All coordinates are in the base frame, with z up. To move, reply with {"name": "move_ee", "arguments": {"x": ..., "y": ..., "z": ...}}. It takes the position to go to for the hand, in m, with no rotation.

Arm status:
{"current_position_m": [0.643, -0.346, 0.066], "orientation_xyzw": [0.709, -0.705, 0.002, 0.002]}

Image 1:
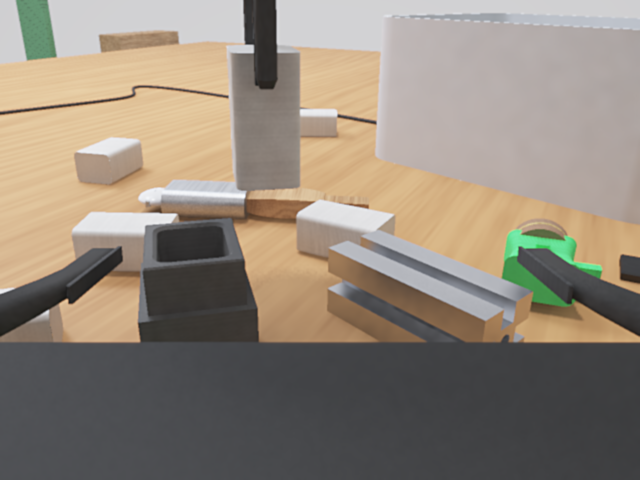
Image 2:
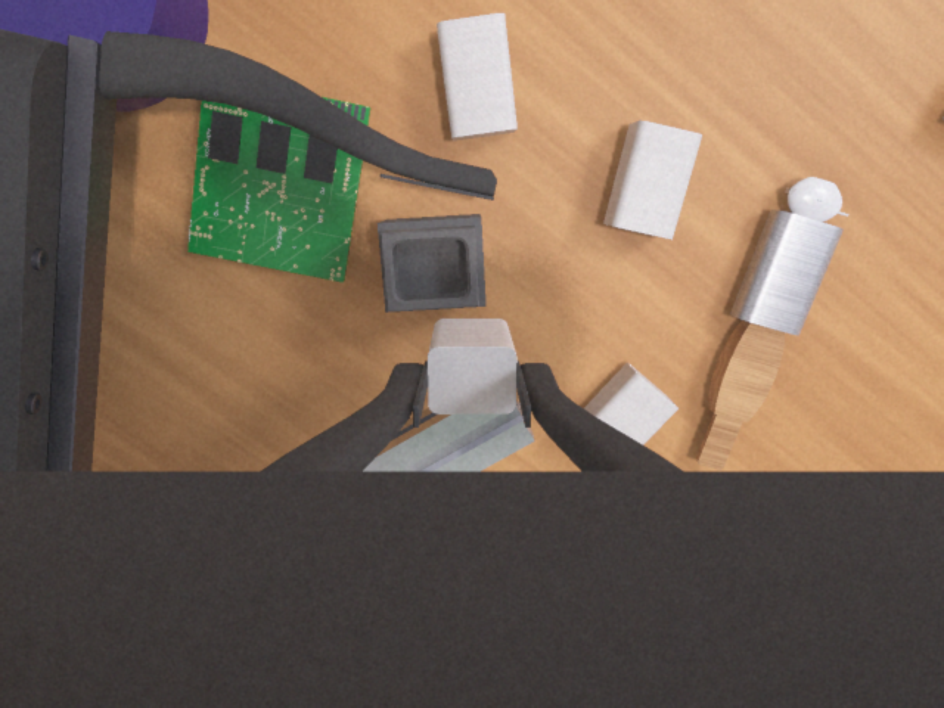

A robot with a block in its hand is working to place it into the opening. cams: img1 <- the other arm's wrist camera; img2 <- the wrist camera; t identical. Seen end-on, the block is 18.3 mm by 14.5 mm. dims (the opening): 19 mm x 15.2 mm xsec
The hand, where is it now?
[0.643, -0.346, 0.066]
